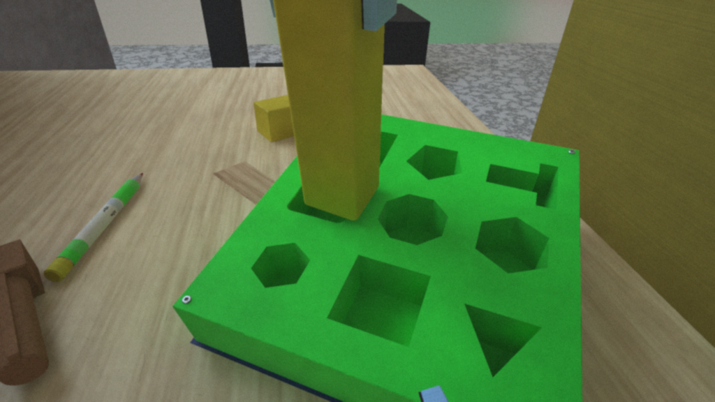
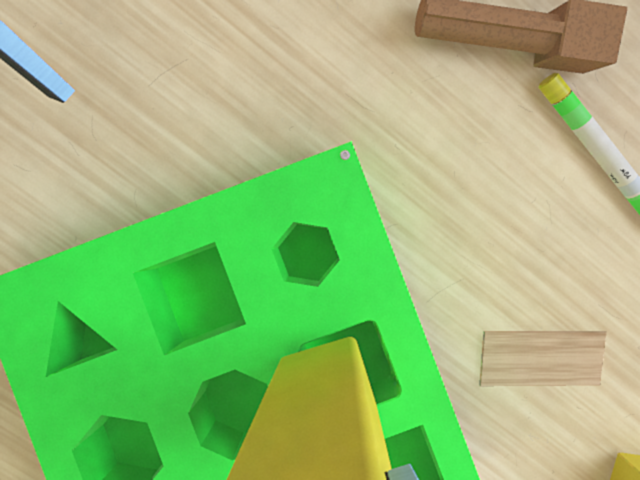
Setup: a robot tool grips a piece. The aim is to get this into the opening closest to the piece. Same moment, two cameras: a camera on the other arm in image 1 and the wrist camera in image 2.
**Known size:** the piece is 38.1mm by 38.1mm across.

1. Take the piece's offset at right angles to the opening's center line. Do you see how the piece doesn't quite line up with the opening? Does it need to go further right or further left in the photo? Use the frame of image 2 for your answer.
It needs to go further right.
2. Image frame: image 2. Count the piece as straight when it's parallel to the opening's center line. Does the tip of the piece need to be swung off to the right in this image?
No.
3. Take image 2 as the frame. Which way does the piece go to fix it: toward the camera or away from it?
Toward the camera, 4.2 mm.
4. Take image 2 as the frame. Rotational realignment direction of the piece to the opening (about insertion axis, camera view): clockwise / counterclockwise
counterclockwise
